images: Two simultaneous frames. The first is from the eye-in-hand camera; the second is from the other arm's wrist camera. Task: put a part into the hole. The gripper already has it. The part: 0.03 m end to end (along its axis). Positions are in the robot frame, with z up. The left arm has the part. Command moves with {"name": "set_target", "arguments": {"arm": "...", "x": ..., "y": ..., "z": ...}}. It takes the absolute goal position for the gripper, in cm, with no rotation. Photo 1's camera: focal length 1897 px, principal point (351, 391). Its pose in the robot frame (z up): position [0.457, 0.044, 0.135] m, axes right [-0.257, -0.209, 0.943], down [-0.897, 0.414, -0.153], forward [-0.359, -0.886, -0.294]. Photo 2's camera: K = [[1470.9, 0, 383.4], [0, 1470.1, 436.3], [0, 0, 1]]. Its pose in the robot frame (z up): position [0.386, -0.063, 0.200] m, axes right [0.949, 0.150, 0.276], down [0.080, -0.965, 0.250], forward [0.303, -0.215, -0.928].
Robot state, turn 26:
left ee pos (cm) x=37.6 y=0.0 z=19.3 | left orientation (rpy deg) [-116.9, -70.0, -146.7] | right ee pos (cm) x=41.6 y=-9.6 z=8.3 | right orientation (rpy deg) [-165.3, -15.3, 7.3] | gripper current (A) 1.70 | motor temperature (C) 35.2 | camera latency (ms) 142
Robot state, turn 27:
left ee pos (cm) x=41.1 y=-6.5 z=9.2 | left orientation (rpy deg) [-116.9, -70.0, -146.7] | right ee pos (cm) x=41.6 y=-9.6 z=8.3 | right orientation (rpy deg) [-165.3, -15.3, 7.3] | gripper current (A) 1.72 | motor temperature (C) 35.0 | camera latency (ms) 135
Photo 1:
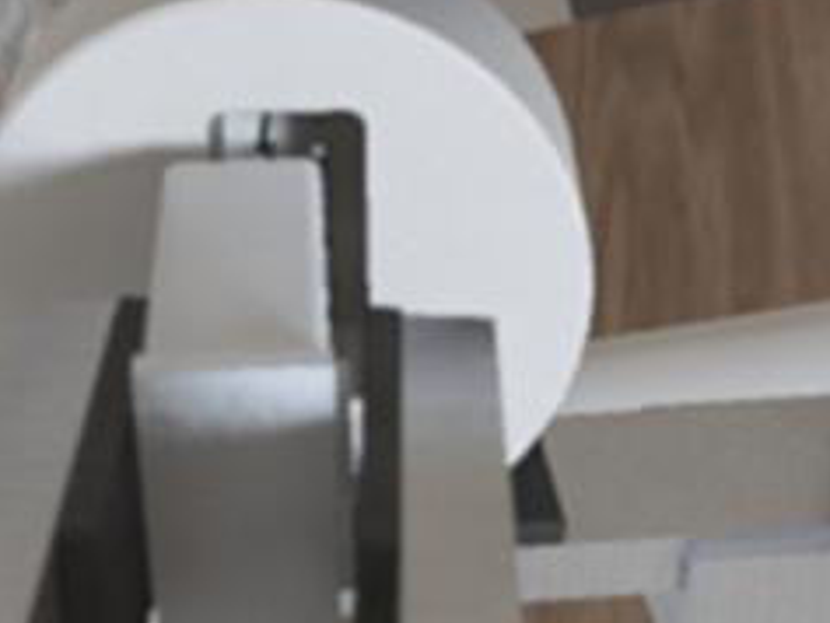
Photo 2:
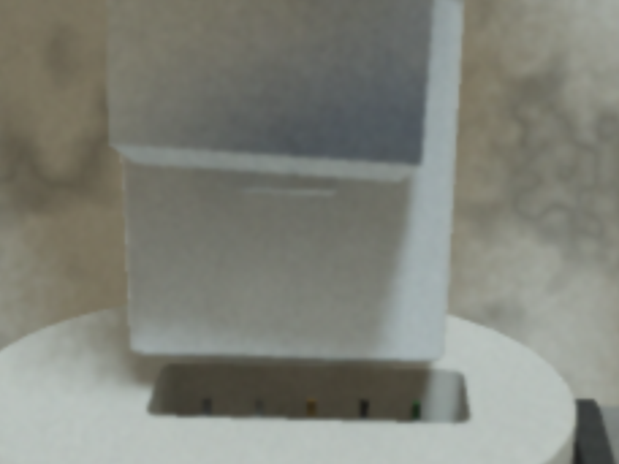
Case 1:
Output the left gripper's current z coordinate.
9.2 cm

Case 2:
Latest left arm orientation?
[-116.9, -70.0, -146.7]
